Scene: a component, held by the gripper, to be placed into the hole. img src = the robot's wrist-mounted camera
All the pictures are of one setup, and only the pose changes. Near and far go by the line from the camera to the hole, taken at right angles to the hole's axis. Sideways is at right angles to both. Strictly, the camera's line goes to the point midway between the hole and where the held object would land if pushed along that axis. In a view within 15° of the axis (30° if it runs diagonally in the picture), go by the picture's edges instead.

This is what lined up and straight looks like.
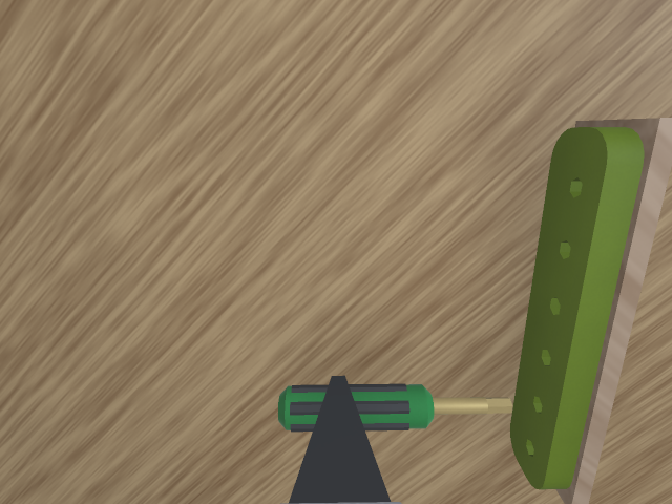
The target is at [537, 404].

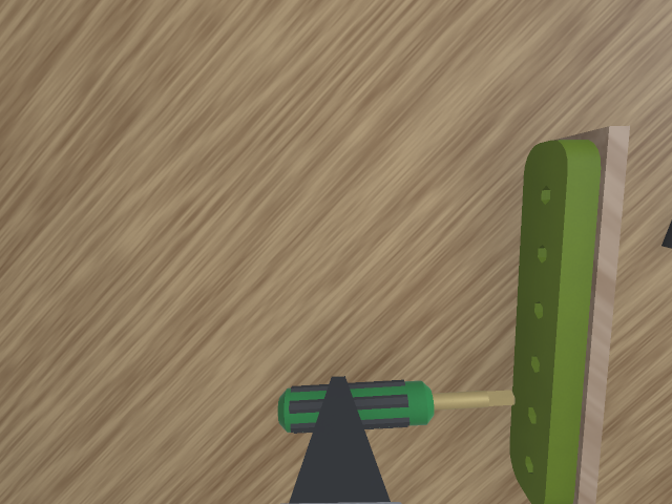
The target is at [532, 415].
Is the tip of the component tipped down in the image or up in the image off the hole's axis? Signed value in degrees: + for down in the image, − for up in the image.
-2
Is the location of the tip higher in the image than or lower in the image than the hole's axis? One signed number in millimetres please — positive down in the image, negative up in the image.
-6.7
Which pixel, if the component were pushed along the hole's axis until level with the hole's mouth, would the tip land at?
[533, 397]

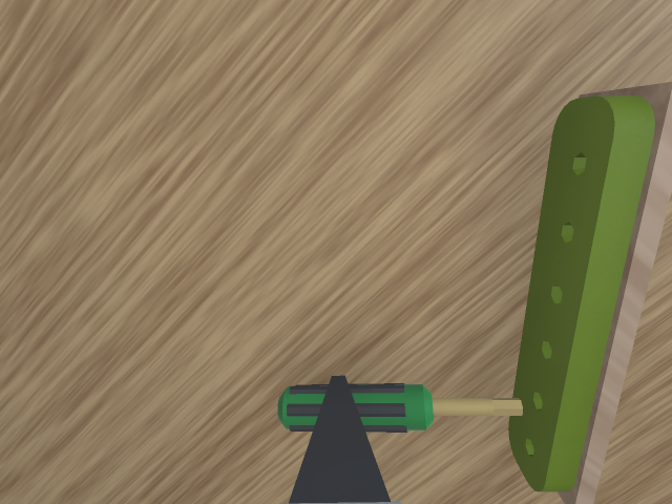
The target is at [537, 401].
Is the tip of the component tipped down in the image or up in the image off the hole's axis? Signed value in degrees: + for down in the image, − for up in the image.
0
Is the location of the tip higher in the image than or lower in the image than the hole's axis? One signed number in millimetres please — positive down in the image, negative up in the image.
1.8
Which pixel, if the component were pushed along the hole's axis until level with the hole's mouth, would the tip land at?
[540, 406]

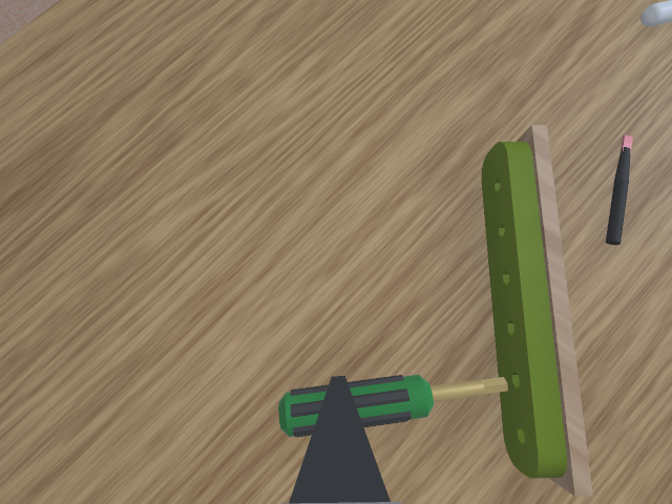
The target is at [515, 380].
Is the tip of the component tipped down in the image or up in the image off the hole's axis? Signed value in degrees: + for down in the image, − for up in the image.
-7
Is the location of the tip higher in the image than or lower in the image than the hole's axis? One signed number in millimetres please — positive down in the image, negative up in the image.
1.5
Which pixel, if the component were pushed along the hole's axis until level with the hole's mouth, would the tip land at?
[519, 383]

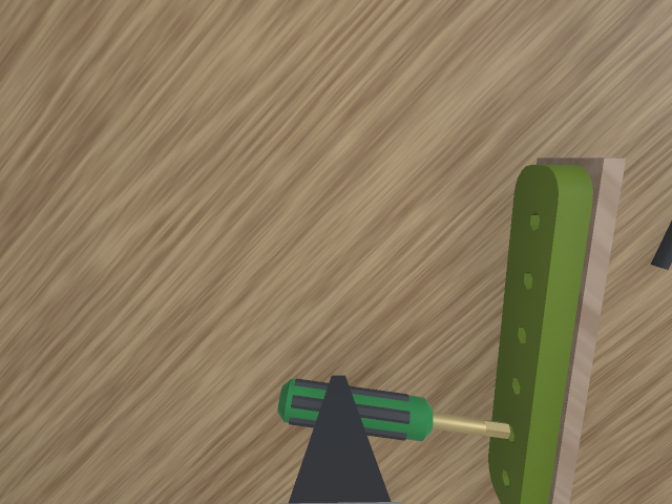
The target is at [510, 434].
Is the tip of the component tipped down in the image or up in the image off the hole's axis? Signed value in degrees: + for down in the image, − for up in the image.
8
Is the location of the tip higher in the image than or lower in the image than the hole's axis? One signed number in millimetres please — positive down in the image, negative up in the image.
-1.2
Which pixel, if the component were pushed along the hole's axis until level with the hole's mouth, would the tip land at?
[511, 430]

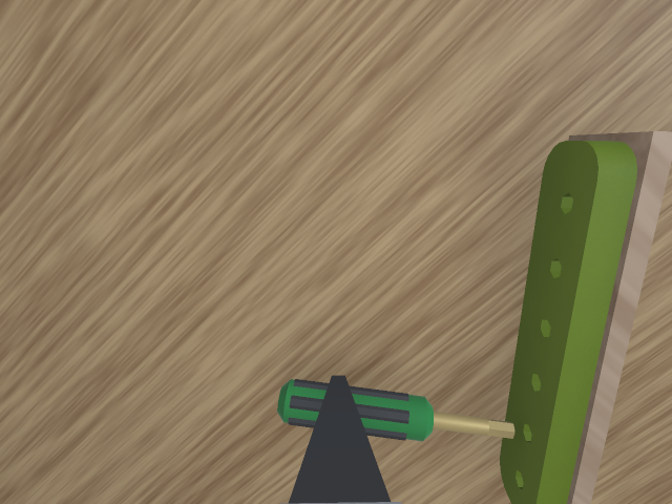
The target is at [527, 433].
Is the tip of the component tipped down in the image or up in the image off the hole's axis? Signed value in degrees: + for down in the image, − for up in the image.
6
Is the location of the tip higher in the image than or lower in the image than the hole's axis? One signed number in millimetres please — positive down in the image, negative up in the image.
-0.9
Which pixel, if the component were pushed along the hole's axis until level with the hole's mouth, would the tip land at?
[520, 430]

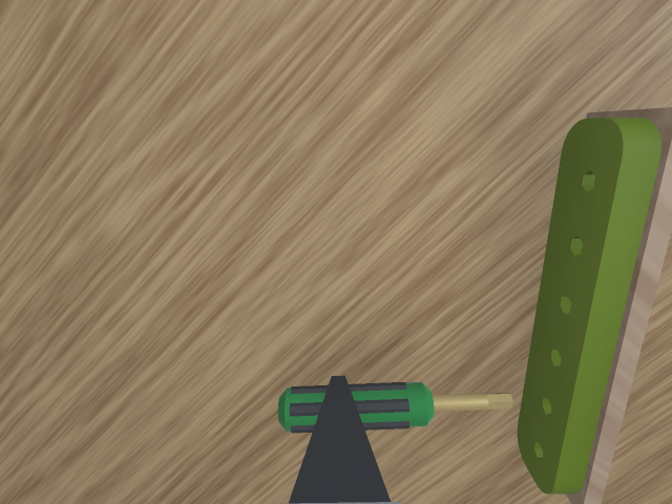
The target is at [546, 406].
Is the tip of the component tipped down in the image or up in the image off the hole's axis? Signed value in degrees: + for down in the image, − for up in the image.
-1
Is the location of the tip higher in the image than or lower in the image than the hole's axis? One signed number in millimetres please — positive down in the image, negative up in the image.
-2.4
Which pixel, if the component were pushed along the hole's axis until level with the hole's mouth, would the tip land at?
[541, 399]

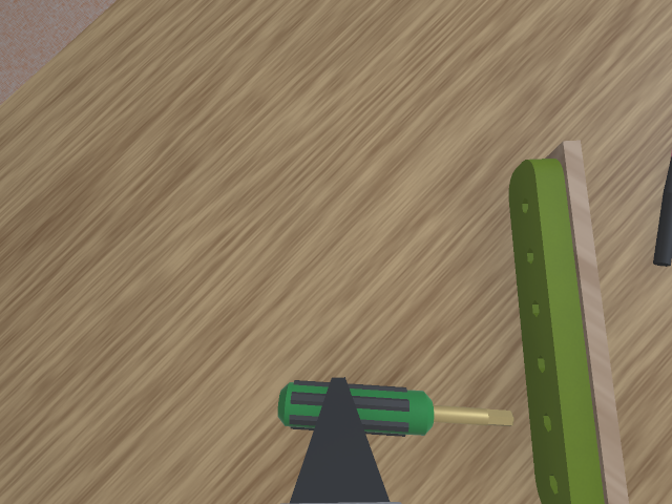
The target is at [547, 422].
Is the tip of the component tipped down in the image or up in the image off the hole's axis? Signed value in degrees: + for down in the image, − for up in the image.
3
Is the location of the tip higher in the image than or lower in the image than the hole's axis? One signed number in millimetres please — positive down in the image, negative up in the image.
-1.2
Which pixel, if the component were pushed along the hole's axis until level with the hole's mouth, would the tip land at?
[542, 418]
